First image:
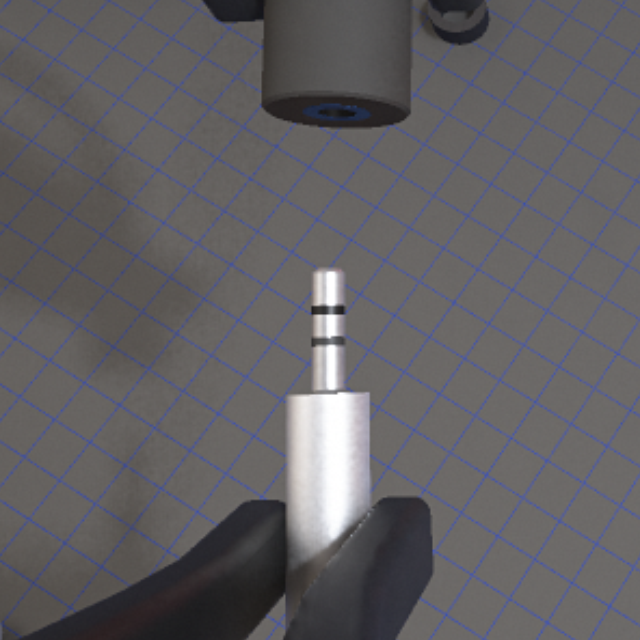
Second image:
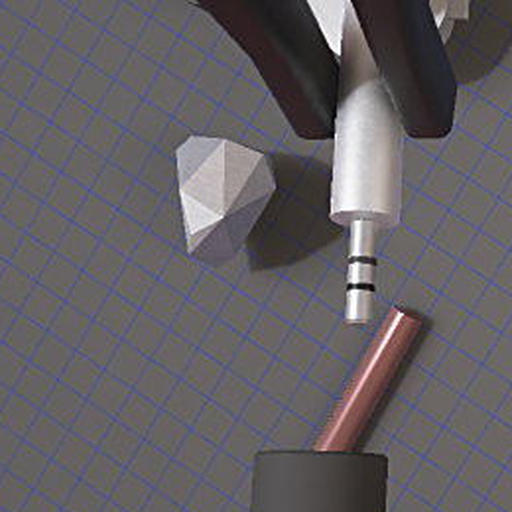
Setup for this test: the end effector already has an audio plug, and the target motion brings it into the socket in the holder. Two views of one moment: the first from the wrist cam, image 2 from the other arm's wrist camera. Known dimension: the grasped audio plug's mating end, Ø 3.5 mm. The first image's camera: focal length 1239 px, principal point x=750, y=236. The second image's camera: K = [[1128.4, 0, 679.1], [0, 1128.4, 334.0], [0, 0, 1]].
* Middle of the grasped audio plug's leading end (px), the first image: x=328, y=268
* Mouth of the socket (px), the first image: x=337, y=112
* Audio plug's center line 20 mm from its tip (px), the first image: x=328, y=448
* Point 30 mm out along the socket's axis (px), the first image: x=330, y=385
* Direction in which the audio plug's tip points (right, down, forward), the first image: [-0.04, -0.99, 0.11]
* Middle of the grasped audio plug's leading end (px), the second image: x=359, y=324
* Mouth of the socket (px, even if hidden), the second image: x=322, y=453
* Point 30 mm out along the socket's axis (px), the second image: x=337, y=215
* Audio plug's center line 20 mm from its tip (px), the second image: x=367, y=176
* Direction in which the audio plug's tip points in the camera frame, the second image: [0.00, 0.98, -0.19]
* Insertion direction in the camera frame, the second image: [-0.01, 0.99, -0.16]
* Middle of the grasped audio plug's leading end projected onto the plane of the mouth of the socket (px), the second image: x=351, y=455
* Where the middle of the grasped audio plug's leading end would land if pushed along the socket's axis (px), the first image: x=332, y=123
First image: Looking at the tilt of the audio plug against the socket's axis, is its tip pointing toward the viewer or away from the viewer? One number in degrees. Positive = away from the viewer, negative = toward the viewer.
-1.6
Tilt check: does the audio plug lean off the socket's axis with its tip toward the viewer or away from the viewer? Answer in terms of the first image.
Toward
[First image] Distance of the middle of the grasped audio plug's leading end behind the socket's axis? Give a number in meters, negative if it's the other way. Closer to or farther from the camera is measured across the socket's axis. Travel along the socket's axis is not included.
0.0050
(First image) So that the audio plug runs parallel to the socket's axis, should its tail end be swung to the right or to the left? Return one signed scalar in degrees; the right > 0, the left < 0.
-1.4
